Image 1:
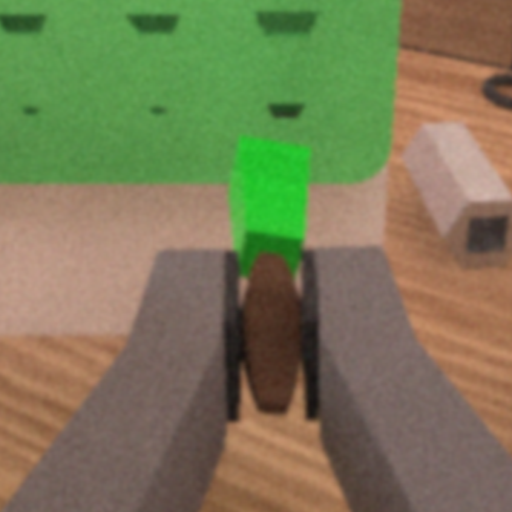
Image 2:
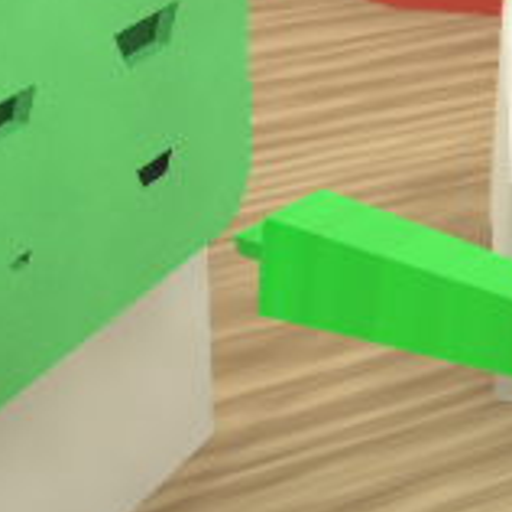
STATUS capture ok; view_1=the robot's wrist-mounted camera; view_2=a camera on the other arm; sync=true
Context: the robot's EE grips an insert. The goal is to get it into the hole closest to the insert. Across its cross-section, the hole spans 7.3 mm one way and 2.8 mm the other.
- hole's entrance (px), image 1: [285, 111]
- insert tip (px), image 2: [247, 237]
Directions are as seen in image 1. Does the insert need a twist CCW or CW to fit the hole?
It needs a 10° twist CCW.
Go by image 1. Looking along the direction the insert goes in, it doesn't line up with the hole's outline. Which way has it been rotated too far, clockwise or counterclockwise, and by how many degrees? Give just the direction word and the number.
clockwise 10
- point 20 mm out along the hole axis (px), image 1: [287, 153]
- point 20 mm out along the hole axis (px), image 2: [298, 212]
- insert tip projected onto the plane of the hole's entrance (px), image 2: [139, 204]
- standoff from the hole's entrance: 15.1 mm
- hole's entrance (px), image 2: [154, 169]
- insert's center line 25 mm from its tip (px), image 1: [269, 220]
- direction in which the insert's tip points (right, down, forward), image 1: [0.00, -0.52, 0.85]
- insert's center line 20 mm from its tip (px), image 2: [400, 284]
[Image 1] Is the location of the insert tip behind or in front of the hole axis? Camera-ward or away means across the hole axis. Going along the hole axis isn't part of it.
behind
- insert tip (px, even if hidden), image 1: [268, 157]
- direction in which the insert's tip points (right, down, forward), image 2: [-0.90, -0.26, 0.35]
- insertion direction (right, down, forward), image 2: [-0.90, -0.26, 0.35]
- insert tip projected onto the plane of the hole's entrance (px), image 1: [268, 125]
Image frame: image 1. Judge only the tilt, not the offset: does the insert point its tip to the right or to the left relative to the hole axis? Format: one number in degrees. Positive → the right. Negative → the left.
0
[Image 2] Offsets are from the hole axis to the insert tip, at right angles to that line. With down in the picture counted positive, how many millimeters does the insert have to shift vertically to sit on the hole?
-4.4 mm
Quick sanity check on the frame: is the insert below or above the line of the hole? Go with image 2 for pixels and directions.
Below
